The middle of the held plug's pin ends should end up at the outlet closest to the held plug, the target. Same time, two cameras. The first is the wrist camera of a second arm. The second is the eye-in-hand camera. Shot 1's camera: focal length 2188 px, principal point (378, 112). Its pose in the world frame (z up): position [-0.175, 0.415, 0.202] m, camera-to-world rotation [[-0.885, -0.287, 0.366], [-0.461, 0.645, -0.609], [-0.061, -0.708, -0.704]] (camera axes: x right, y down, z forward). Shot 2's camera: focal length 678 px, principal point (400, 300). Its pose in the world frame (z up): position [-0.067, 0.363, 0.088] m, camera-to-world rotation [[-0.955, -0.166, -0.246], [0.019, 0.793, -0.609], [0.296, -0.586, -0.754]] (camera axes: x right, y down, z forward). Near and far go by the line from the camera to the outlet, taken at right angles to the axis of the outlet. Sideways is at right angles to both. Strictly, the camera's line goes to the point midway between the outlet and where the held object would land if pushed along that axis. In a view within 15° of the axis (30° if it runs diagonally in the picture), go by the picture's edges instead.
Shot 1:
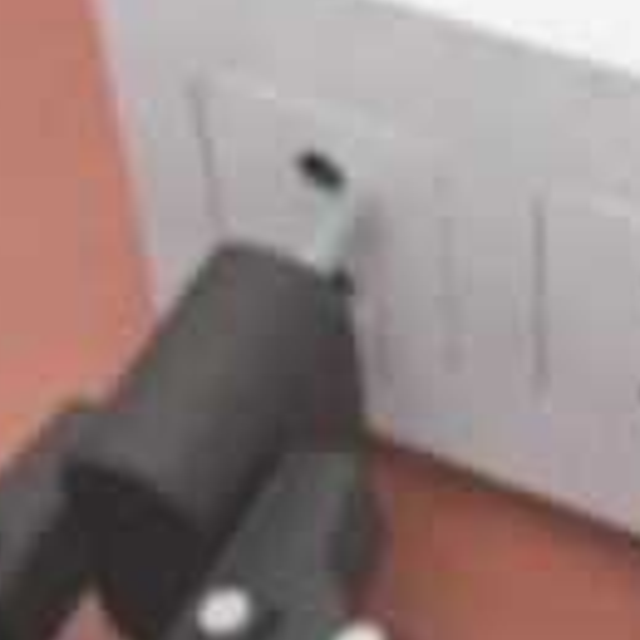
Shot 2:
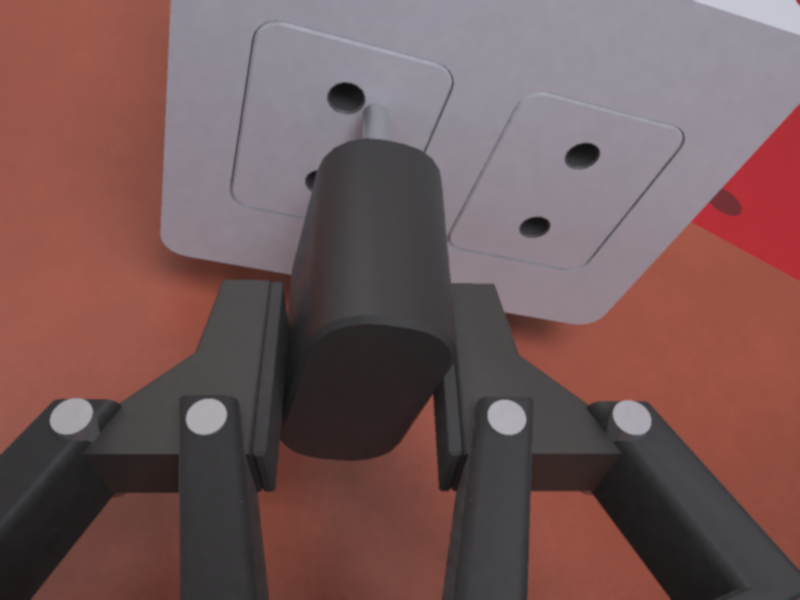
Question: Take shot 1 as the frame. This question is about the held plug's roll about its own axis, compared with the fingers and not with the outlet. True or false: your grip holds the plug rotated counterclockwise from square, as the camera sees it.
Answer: False

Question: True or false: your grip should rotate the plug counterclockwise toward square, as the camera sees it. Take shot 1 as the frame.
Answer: True

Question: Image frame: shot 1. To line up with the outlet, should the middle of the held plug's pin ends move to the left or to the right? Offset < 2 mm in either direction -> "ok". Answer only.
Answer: Left

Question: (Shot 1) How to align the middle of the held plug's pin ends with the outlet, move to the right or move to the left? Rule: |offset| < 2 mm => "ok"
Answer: Left

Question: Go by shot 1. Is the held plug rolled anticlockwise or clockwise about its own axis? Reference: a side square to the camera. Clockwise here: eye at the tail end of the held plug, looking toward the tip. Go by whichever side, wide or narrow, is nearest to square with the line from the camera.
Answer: Anticlockwise
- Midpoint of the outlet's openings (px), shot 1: (326, 227)
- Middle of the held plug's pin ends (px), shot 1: (367, 248)
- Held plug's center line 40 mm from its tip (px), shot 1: (194, 511)
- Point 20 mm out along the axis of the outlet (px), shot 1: (241, 348)
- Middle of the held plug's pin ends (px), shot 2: (362, 155)
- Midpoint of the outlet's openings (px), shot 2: (333, 143)
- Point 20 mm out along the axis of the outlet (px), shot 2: (328, 227)
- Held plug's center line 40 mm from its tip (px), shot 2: (359, 346)
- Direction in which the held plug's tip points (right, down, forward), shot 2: [-0.03, -0.80, 0.60]
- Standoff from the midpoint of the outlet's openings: 0.000 m
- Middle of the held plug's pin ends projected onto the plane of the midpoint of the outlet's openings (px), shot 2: (362, 154)
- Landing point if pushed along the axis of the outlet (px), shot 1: (368, 247)

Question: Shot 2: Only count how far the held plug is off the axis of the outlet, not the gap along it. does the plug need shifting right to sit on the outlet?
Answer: no
